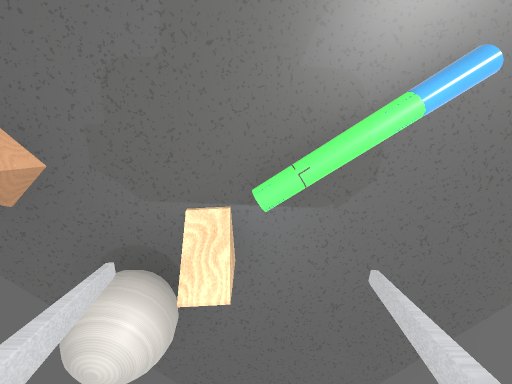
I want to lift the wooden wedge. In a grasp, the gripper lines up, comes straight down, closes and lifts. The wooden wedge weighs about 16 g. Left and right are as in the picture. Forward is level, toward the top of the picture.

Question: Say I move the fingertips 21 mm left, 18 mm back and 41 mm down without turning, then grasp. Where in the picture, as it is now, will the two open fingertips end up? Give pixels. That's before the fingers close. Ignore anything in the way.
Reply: (124, 252) and (298, 257)

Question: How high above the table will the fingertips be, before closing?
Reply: 16 mm

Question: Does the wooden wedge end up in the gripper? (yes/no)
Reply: yes
